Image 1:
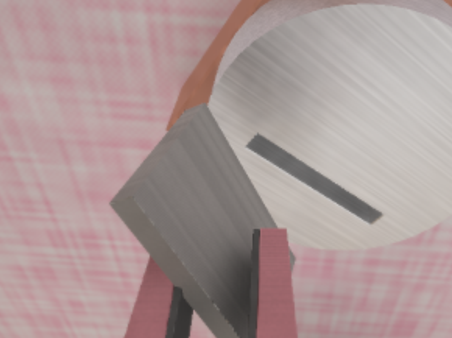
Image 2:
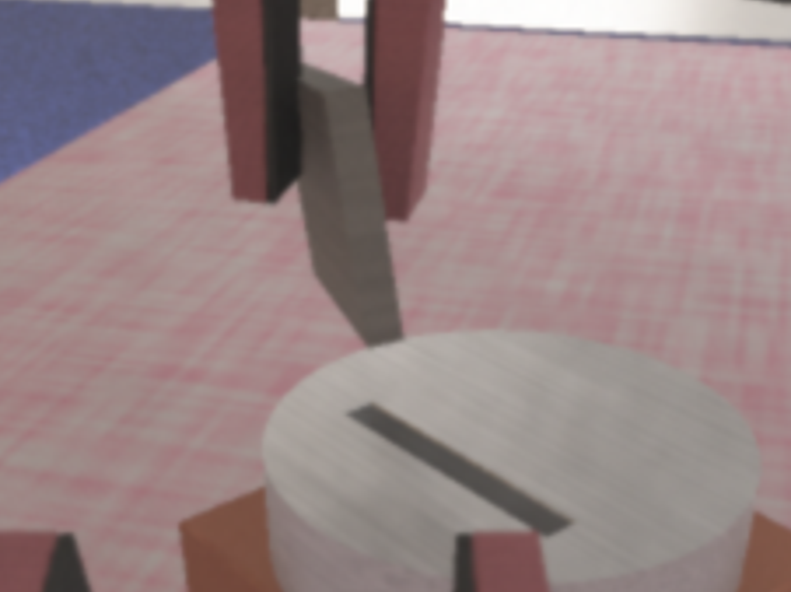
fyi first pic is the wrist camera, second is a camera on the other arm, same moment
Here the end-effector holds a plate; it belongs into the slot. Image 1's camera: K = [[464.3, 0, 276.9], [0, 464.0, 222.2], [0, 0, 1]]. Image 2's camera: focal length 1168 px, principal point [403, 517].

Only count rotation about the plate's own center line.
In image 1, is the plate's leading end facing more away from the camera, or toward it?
Away
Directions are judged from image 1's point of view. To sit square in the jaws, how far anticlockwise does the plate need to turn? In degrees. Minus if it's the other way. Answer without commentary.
-26
